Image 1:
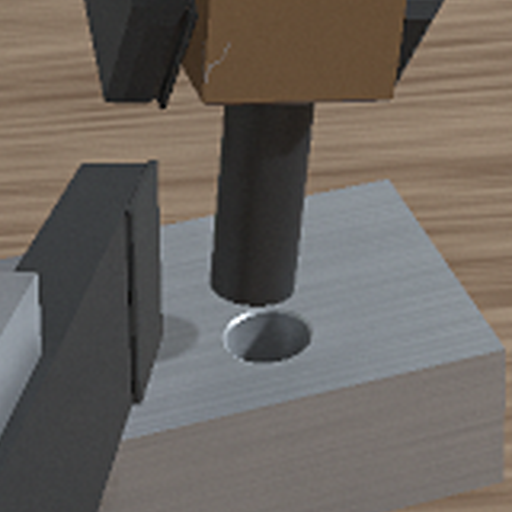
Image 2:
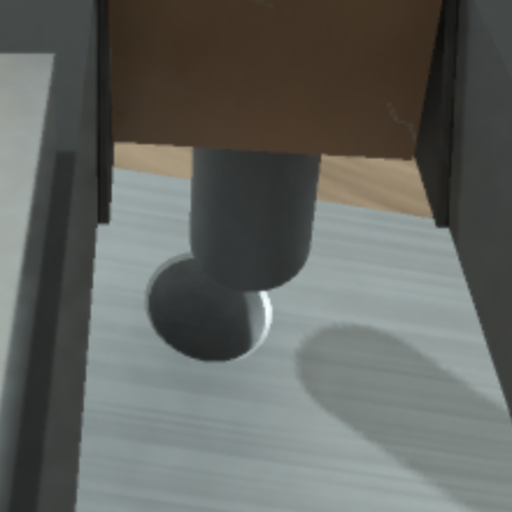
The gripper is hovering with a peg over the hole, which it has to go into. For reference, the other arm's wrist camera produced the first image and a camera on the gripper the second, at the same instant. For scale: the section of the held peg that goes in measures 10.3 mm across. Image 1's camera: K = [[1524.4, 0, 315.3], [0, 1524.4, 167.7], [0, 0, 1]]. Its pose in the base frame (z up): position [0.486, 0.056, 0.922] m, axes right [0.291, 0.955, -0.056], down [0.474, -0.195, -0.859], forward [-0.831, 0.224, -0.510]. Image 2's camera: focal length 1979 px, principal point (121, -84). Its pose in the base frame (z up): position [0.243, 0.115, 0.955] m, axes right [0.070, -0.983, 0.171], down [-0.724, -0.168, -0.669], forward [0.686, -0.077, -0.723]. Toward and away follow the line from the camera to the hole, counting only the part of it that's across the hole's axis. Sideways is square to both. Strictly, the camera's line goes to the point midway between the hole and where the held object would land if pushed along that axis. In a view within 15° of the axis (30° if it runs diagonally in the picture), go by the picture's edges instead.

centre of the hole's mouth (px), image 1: (267, 334)
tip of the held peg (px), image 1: (252, 284)
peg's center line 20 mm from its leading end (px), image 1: (266, 133)
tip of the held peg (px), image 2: (250, 238)
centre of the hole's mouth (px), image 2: (208, 306)
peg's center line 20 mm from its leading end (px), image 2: (260, 100)
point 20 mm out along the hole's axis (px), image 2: (259, 174)
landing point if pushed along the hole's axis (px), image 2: (227, 295)
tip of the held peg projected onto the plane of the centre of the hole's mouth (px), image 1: (257, 344)
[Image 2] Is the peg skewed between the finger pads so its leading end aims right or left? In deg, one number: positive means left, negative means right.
0
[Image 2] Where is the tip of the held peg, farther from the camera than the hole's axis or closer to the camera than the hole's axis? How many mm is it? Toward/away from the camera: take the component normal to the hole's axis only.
2 mm farther
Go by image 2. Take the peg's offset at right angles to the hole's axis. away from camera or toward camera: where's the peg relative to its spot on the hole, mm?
away from camera, 2 mm
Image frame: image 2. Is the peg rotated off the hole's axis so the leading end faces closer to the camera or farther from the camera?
farther
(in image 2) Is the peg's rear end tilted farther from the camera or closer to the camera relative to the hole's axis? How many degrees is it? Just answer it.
5° closer
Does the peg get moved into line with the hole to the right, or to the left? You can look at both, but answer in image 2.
left
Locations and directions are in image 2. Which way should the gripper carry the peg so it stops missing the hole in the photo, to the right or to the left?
It should carry it to the left.
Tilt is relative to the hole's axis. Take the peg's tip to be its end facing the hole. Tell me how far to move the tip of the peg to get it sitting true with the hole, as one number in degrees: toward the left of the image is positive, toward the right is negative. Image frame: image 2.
9°
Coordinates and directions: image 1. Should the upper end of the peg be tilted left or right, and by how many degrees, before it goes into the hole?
Left, 9 degrees
